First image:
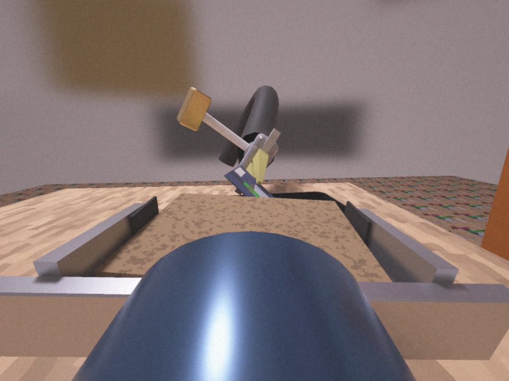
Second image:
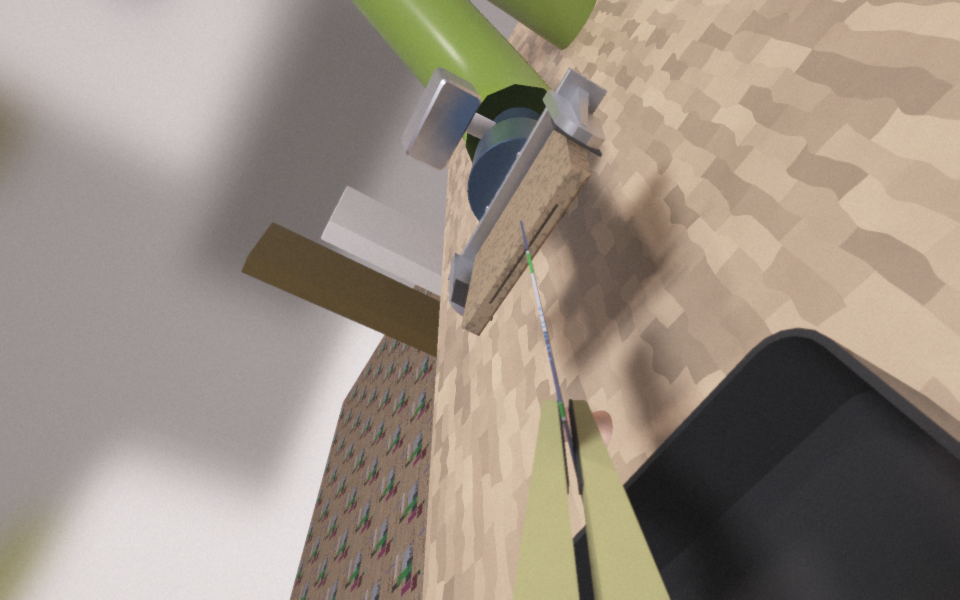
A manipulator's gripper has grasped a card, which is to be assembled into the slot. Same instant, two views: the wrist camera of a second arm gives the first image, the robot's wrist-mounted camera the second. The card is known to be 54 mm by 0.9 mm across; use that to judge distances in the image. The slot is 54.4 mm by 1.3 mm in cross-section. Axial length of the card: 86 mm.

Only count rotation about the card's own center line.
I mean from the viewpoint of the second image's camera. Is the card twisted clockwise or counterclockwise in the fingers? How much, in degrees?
11° counterclockwise
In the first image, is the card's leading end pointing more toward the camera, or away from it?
toward
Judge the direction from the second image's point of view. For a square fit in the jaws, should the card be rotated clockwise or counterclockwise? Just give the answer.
clockwise
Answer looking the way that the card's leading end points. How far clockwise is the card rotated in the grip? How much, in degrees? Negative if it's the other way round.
-11
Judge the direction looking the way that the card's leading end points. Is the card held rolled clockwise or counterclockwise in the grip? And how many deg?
11° counterclockwise
